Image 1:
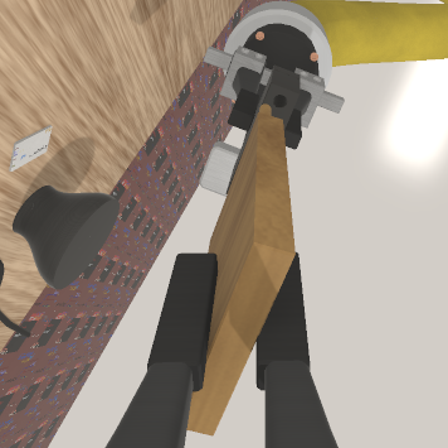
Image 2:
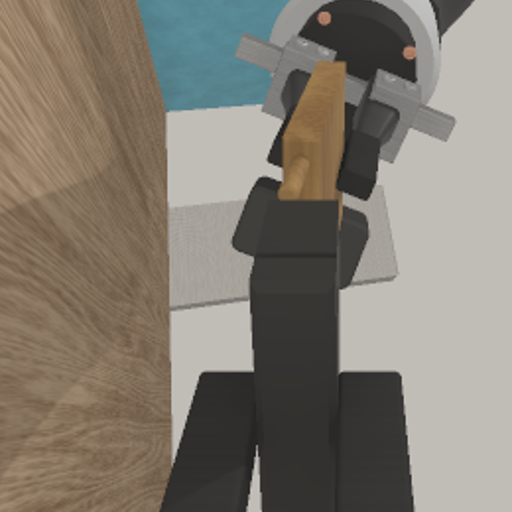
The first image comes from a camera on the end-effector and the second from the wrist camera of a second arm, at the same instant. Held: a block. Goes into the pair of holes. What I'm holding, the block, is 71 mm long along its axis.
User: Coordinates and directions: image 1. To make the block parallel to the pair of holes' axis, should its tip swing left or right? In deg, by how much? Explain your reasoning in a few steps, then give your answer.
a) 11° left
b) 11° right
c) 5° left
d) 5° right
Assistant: Tip at (246, 156)
50 mm back along its center line: (238, 265)
If it were straight, that would be at (221, 258)
The difference has a component of 17.9 px right
At about 4.04 px/mm, that's 17.9 / 4.04 = 4.4 mm
Its tail end leans asin(4.4 / 50) = 5° that way, so its tip points left
Final answer: d
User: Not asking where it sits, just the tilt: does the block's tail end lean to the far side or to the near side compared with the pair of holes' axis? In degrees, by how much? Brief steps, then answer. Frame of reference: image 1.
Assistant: Tip at (246, 156)
50 mm back along its center line: (238, 265)
If it were straight, that would be at (221, 258)
The difference has a component of 4.2 px to the far side
At about 3.39 px/mm, that's 4.2 / 3.39 = 1.2 mm
Its tail end leans asin(1.2 / 50) = 1° that way, so its tip points to the near side
Final answer: Far side, 1°
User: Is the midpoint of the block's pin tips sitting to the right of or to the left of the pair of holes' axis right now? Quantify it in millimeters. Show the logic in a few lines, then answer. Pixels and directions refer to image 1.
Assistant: Tip at (246, 156), pair of holes at (261, 145)
Gap along the axis ≈ 12.6 mm
Pushed straight in, it lands at (250, 140)
Its miss has a component of 11.4 px left
Scale that way ≈ 2.53 px/mm
Offset = 11.4 / 2.53 = 4.5 mm
Final answer: Left, 4.5 mm
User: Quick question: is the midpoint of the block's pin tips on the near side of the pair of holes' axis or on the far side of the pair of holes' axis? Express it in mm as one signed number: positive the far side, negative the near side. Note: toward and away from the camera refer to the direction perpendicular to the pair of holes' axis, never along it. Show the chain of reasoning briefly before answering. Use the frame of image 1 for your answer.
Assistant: Tip at (246, 156), pair of holes at (261, 145)
Gap along the axis ≈ 12.6 mm
Pushed straight in, it lands at (250, 140)
Its miss has a component of 2.6 px to the near side
Scale that way ≈ 2.31 px/mm
Offset = 2.6 / 2.31 = 1.1 mm
Final answer: -1.1
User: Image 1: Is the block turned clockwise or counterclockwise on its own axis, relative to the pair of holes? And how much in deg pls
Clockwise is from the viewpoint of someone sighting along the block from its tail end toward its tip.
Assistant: Counterclockwise, 1°
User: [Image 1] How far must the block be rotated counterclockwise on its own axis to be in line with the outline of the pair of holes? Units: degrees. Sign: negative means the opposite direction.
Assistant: -1
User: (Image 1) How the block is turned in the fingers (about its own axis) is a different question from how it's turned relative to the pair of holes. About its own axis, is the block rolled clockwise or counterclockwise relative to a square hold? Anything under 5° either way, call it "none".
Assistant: Clockwise
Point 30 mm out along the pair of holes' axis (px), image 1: (253, 189)
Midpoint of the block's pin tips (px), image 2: (288, 285)
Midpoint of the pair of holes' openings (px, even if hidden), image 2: (307, 325)
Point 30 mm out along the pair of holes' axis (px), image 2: (315, 235)
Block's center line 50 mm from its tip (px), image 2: (321, 170)
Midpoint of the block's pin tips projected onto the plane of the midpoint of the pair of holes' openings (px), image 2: (282, 327)
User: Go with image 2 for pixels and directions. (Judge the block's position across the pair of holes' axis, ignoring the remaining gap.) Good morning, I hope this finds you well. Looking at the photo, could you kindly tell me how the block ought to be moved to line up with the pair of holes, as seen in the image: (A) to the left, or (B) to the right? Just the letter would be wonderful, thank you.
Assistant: B
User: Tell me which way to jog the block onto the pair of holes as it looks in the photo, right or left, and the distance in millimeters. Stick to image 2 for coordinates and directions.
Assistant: Right, 4.5 millimeters
